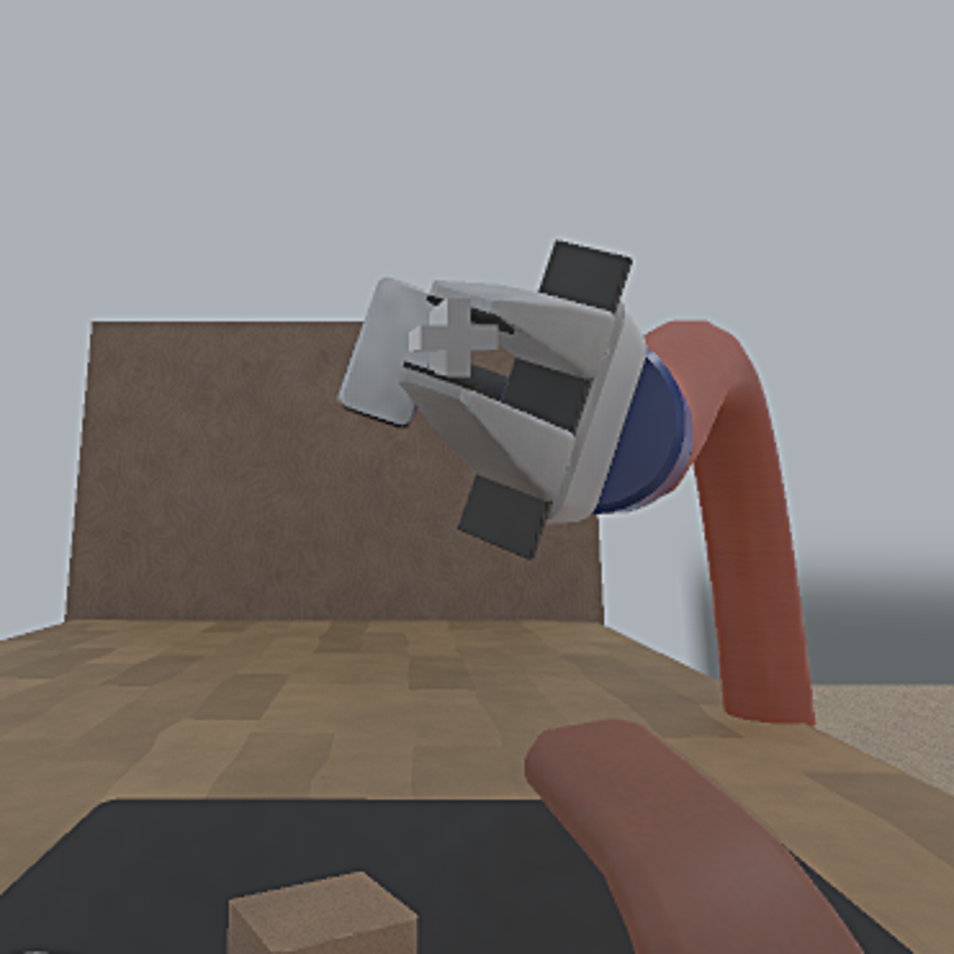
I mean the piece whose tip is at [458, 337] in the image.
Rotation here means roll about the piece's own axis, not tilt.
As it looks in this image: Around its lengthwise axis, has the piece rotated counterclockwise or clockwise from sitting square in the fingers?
counterclockwise
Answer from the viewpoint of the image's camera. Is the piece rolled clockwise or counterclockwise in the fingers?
counterclockwise
